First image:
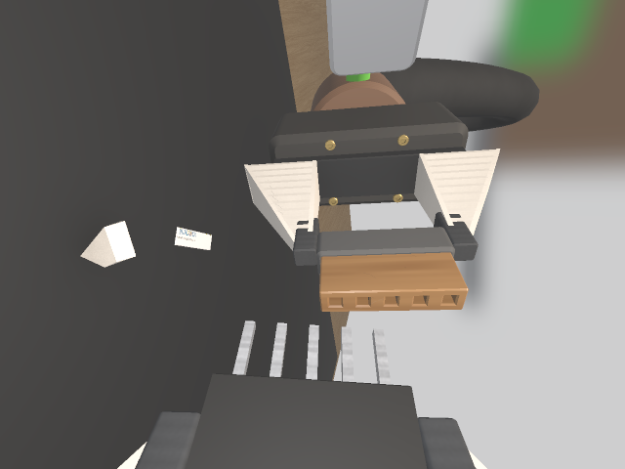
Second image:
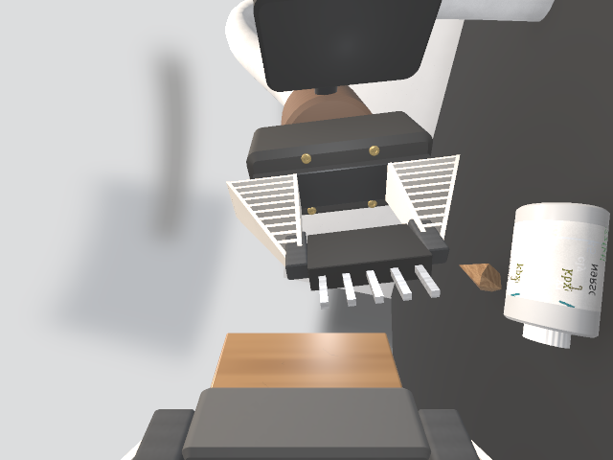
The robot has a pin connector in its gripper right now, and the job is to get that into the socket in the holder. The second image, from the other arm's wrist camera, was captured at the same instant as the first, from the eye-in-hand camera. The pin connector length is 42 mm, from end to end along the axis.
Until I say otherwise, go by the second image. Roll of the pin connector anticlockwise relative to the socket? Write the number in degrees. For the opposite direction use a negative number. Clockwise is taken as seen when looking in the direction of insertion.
-8

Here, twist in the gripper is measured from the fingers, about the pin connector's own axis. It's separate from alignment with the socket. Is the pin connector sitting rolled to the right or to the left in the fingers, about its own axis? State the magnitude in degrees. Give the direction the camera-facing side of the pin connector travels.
Left, 1°

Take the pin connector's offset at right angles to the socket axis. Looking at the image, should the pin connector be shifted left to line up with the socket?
Yes

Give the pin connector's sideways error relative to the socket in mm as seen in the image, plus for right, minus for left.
+21.7 mm

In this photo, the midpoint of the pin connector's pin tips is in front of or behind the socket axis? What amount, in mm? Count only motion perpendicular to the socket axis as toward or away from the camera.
In front, 0.8 mm

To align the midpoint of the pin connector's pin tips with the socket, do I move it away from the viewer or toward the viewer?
Away

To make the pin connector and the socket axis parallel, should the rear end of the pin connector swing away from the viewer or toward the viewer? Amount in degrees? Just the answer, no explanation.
Toward, 5°

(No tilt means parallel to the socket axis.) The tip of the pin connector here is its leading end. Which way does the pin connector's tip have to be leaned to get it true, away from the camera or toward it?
Away
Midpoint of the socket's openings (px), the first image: [391, 301]
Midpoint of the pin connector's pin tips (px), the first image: [314, 327]
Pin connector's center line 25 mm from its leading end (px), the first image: [308, 445]
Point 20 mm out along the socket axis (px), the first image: [405, 368]
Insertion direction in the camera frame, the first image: [0.05, -0.60, 0.80]
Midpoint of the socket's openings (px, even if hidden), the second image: [306, 343]
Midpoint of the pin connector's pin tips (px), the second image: [379, 299]
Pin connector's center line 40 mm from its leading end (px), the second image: [358, 241]
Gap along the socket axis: 11.8 mm
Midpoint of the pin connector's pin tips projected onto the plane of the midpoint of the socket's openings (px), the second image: [389, 331]
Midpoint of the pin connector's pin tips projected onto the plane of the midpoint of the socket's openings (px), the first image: [316, 292]
